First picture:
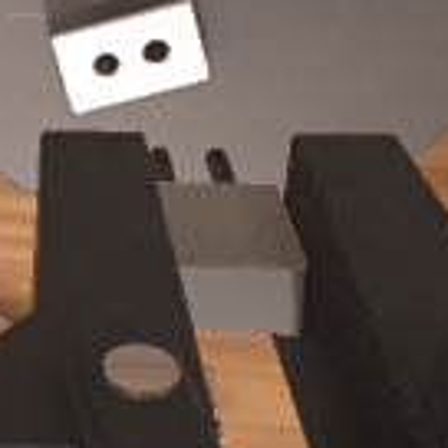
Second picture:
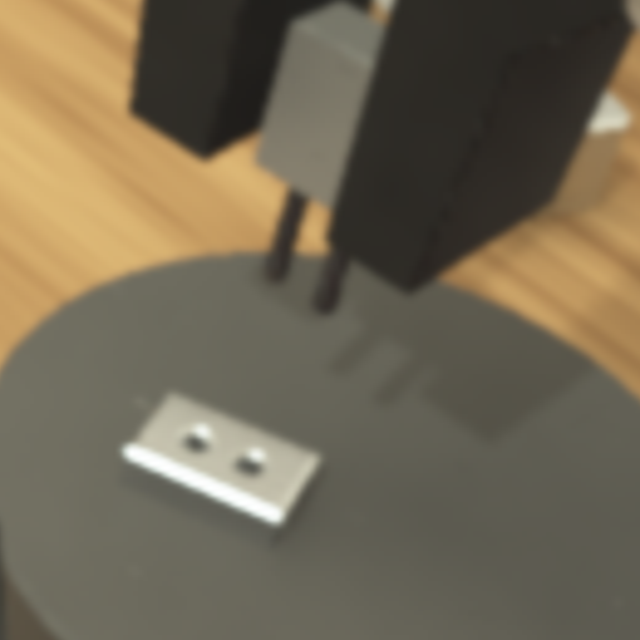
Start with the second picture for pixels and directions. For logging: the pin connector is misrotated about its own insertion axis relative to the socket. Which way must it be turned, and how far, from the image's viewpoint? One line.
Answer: counterclockwise 17 degrees
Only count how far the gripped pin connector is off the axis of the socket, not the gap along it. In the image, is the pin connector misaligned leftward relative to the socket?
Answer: No
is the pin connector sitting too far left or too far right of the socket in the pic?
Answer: too far right
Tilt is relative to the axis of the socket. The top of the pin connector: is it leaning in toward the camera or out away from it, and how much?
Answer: Out away from the camera, 5 degrees
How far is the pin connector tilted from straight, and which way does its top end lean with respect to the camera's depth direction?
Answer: 5 degrees, top end away from the camera
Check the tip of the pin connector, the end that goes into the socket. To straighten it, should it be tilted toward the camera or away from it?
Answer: Away from it
